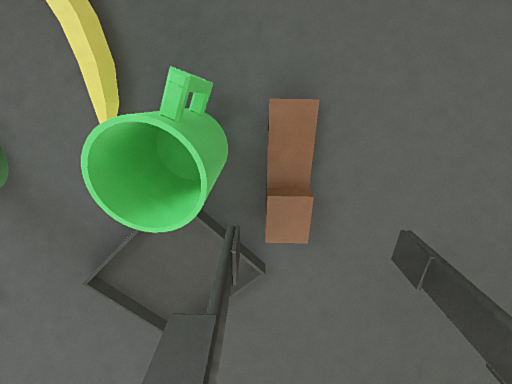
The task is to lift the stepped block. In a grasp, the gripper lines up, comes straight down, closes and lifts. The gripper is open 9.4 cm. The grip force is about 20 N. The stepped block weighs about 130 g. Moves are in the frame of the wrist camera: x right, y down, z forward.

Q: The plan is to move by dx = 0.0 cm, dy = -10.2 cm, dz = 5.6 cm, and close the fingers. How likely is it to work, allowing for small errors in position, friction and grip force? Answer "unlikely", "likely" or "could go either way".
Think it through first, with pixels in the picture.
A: Open fingertips: [244, 107] and [353, 110]
Their height above the table: 2.3 cm
Way in: clear.
Between the pads: nothing. They close 0.9 cm short of it.
Answer: unlikely
